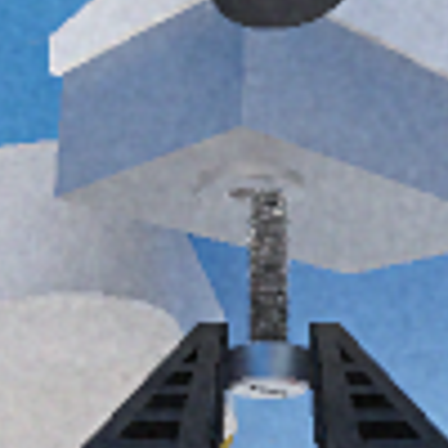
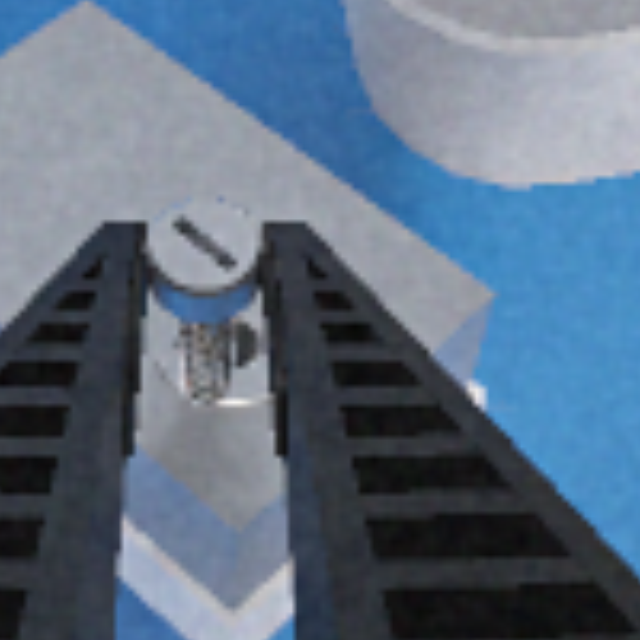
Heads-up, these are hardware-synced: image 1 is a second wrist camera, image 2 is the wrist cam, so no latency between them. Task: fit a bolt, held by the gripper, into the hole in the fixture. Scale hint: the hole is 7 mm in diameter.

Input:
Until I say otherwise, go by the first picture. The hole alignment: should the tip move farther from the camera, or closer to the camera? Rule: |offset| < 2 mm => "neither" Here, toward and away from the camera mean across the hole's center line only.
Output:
Farther

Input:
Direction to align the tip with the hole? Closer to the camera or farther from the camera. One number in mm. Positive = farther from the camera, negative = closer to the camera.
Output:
7.2

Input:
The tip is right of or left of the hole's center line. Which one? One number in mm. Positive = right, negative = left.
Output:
2.8

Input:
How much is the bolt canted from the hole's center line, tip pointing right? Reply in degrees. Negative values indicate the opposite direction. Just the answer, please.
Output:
0
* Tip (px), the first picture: [268, 196]
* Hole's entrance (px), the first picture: [250, 196]
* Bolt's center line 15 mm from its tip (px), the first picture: [268, 294]
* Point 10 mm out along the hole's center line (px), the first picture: [249, 259]
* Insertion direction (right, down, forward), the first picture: [0.01, -0.98, 0.20]
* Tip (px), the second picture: [204, 382]
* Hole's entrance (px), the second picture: [229, 340]
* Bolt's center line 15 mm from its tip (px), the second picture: [204, 316]
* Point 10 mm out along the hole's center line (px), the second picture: [231, 291]
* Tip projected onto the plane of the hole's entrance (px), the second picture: [204, 393]
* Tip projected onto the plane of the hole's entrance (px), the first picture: [268, 181]
